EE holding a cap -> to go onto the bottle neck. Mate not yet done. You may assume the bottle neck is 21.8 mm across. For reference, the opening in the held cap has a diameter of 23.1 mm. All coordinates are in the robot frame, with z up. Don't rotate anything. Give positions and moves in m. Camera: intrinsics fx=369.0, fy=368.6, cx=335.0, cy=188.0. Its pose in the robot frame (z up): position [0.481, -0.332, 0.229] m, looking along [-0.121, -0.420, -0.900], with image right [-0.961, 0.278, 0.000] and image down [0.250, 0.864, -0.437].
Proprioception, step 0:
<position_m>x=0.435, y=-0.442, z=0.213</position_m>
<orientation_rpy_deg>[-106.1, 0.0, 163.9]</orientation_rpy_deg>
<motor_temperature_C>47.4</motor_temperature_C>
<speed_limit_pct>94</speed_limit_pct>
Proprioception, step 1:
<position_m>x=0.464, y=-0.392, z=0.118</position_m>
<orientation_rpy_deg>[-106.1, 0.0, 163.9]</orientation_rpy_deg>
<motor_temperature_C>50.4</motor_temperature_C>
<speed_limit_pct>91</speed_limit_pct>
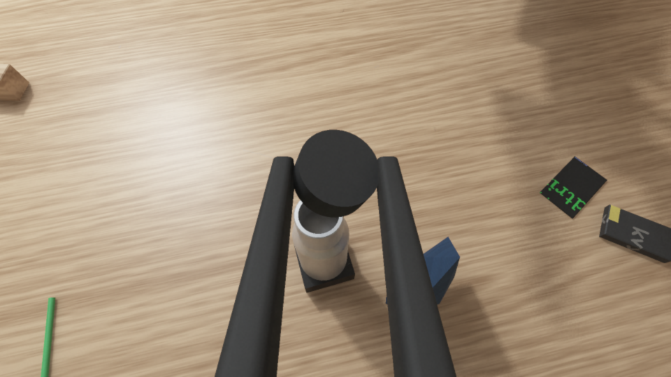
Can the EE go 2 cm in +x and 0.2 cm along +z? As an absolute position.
x=0.484, y=-0.392, z=0.120

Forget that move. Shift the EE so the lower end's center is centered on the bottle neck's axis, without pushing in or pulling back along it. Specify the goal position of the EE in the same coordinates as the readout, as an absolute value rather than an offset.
x=0.469, y=-0.393, z=0.118

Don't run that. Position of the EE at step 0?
x=0.435, y=-0.442, z=0.213
